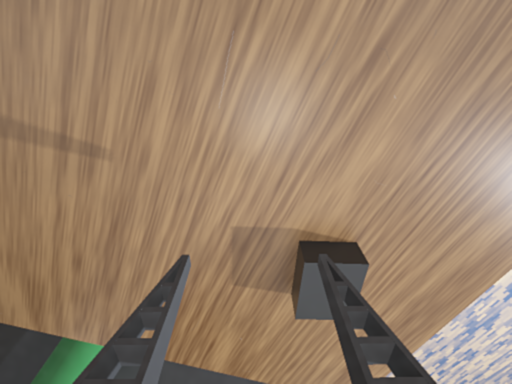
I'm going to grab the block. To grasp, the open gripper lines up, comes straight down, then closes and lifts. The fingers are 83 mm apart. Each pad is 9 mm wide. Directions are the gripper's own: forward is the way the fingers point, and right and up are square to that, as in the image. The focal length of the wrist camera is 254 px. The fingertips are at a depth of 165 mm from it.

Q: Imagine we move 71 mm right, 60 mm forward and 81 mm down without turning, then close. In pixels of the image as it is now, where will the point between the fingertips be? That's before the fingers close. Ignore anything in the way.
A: [324, 279]

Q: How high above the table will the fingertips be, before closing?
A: 13 mm

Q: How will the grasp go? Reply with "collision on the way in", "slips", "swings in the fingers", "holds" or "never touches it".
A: holds

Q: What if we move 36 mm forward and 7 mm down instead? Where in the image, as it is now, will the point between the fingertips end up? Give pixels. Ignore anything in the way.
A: [254, 235]

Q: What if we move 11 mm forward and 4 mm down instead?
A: [254, 252]

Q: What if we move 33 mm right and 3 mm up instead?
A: [305, 256]

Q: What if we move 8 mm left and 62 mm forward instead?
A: [244, 210]
